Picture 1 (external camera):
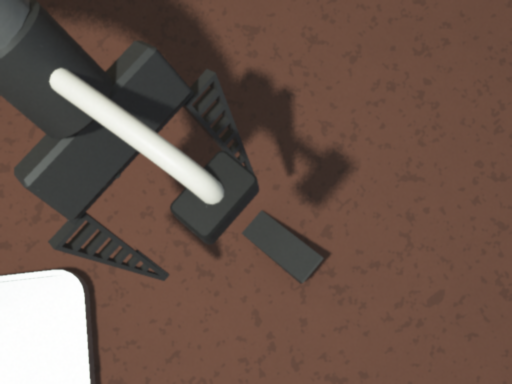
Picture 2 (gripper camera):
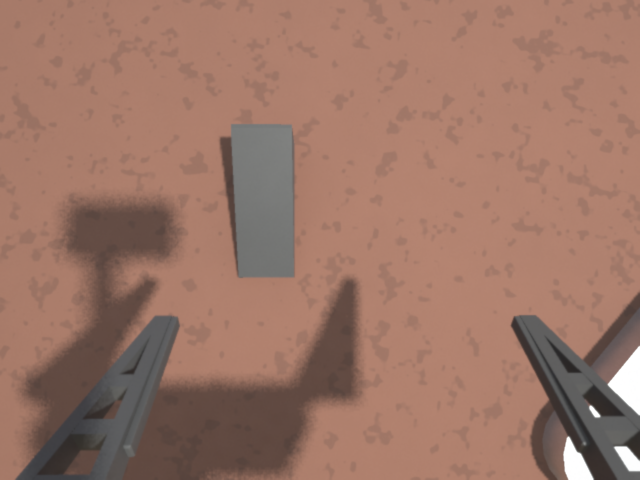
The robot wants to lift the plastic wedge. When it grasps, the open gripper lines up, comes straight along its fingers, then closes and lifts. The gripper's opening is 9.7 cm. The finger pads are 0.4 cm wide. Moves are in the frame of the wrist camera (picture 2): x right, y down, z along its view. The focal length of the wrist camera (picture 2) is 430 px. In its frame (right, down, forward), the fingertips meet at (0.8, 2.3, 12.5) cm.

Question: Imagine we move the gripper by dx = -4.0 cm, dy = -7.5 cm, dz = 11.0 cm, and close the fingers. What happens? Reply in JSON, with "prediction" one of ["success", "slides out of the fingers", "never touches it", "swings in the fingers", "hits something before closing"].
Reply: {"prediction": "success"}

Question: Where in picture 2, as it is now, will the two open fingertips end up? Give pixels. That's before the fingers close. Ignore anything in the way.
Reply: (171, 145) and (349, 146)

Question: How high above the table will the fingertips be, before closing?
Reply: 0.9 cm

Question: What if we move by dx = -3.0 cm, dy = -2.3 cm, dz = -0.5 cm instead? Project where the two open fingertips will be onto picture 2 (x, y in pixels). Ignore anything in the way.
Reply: (64, 240) and (411, 240)

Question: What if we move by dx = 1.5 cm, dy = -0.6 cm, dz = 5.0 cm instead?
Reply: (255, 282) and (493, 282)
